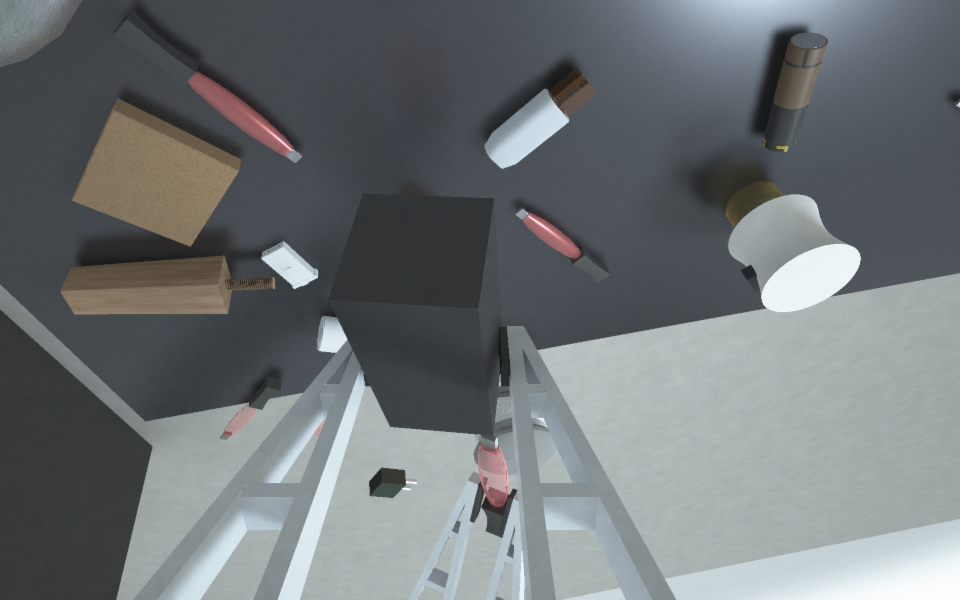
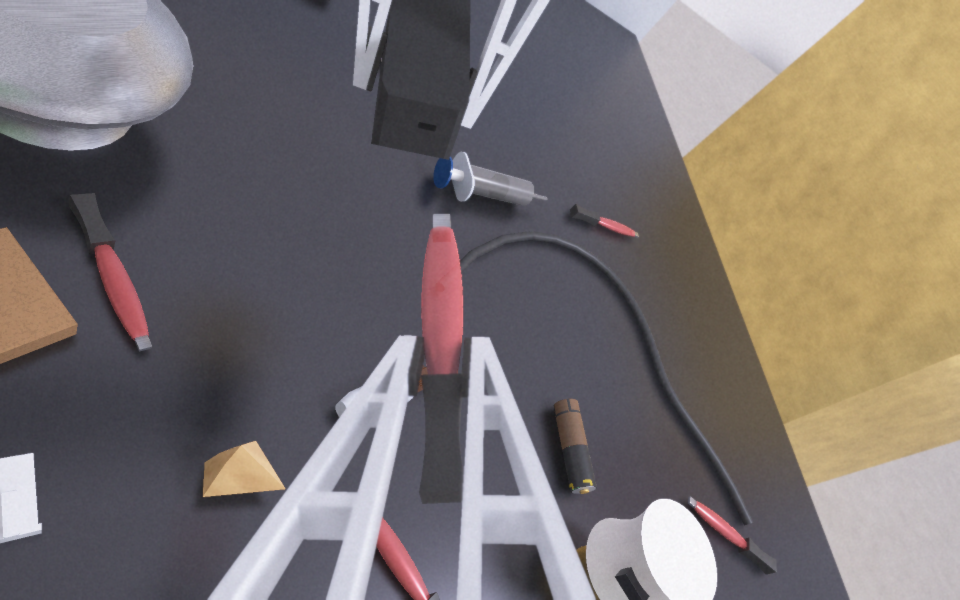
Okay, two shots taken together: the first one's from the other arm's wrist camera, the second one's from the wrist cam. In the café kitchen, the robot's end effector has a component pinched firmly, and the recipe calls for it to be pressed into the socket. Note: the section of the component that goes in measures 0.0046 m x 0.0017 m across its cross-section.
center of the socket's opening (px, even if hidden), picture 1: (458, 394)
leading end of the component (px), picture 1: (488, 437)
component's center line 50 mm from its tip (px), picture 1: (497, 502)
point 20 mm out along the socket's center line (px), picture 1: (465, 427)
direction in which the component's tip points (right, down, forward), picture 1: [-0.07, -0.65, -0.76]
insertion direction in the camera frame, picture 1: [-0.06, -0.58, -0.81]
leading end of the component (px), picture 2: (441, 216)
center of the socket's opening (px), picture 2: (427, 126)
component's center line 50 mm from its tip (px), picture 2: (442, 387)
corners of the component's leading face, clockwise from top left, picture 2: (432, 214), (450, 213), (450, 218), (433, 218)
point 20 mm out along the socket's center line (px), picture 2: (423, 179)
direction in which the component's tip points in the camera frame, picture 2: [-0.04, -0.82, 0.56]
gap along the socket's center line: 30 mm
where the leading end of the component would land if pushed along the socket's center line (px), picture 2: (444, 135)
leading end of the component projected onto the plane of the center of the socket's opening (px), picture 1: (482, 390)
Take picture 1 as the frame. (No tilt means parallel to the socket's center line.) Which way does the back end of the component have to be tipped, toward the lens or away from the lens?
Away from the lens
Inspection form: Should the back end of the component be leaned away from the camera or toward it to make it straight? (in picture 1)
The back end should be leaned 5° away from the camera.
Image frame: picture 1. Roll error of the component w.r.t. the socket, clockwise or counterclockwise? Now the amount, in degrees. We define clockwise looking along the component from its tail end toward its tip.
counterclockwise, 16 degrees
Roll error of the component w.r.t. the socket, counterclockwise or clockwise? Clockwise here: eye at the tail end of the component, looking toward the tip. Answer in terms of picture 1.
counterclockwise
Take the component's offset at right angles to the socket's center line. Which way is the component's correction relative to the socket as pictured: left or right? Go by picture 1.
Left
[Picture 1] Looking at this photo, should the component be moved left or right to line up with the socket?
It should be moved left.
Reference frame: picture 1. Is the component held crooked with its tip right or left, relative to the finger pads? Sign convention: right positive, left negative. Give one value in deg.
-4
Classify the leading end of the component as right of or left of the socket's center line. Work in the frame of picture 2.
right
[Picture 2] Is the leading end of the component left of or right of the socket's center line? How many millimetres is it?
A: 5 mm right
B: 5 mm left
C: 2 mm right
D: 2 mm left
A
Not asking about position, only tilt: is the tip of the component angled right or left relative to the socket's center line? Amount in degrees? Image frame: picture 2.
left, 2 degrees
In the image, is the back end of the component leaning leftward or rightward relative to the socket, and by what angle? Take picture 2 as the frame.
Rightward, 2°
